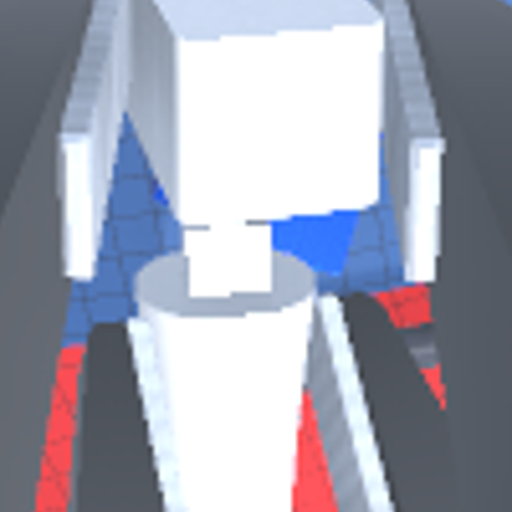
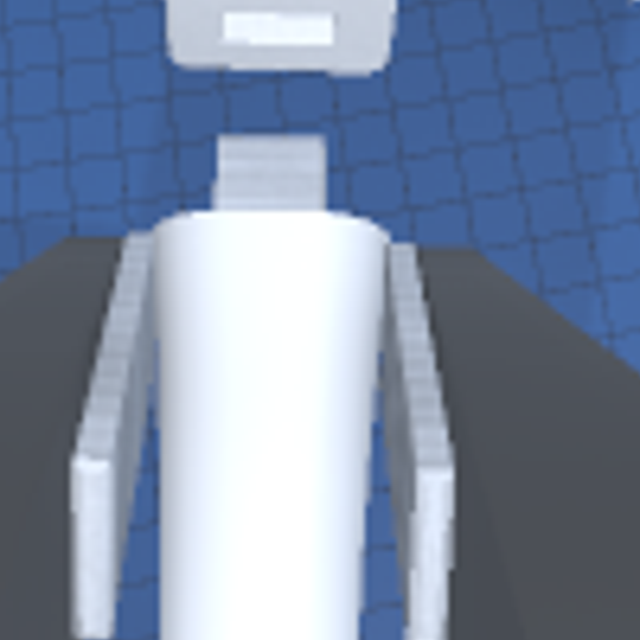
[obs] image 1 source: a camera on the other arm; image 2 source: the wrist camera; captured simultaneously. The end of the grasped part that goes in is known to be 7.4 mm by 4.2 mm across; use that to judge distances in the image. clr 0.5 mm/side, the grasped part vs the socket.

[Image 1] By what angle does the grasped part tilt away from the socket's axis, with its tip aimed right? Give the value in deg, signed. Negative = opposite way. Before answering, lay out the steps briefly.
Tip at [225, 217]
30 mm back along its center line: [226, 474]
If it were straight, that would be at [226, 474]
The difference has a component of 0.0 px right
At about 10.46 px/mm, that's 0.0 / 10.46 = 0.0 mm
Its rear end leans asin(0.0 / 30) = 0° that way
=> 0
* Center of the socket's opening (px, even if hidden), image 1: [225, 126]
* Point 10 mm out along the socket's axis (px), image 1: [225, 224]
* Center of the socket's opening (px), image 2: [276, 29]
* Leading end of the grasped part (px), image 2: [272, 147]
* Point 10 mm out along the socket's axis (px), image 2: [272, 157]
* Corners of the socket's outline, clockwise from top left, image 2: [218, 12], [335, 16], [332, 45], [219, 42]
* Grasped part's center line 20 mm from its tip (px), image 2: [265, 422]
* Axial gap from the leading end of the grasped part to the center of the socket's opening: 9.3 mm
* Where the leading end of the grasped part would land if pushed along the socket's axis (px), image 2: [276, 29]
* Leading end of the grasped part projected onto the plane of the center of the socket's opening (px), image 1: [225, 126]
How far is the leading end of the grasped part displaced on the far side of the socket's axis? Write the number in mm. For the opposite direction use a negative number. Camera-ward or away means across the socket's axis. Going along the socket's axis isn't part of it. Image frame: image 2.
0.0
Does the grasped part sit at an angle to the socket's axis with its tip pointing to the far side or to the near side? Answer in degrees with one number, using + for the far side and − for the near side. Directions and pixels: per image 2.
0
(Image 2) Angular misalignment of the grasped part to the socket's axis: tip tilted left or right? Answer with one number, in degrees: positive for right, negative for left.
0
